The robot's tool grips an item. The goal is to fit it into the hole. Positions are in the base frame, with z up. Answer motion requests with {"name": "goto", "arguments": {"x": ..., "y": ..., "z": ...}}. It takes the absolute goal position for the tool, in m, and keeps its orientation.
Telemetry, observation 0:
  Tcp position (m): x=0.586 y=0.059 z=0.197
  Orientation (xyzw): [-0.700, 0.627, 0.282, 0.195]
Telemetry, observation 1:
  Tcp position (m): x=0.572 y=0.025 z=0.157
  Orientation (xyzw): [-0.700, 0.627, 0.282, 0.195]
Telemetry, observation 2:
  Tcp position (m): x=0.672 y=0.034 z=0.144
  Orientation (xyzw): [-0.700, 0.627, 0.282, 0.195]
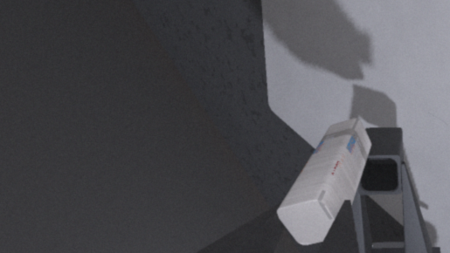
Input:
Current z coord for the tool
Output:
0.144 m
